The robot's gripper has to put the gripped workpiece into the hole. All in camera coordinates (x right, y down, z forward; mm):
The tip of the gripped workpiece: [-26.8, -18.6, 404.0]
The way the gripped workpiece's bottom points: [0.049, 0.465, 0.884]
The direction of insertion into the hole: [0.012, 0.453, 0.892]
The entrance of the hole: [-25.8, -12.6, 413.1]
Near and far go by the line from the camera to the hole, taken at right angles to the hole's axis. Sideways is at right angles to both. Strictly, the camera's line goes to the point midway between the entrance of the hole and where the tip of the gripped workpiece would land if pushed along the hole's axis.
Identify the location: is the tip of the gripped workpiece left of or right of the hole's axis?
left

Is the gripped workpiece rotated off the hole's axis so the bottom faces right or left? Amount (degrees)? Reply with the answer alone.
right, 2 deg

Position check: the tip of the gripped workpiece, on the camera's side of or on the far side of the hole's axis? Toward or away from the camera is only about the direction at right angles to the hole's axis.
far side

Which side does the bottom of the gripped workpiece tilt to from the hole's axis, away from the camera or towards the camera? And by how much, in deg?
towards, 1 deg
